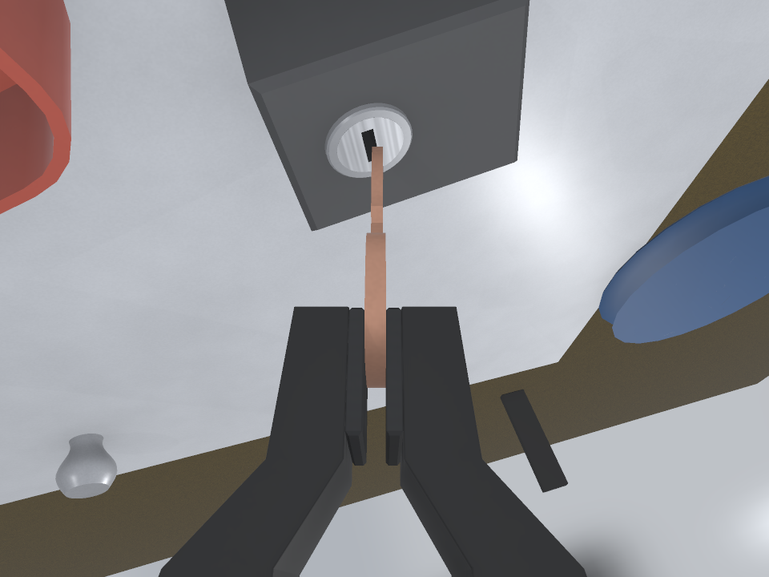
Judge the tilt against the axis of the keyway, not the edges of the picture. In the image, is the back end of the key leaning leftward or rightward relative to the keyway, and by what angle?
Leftward, 18°
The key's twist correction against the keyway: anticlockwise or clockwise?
The twist correction is anticlockwise.
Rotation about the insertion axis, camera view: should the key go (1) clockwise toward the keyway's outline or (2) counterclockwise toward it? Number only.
2
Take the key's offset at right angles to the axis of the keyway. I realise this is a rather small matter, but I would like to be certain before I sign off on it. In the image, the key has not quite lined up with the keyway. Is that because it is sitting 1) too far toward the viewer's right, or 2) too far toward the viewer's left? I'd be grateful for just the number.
1
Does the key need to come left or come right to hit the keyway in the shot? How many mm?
Left, 0.9 mm
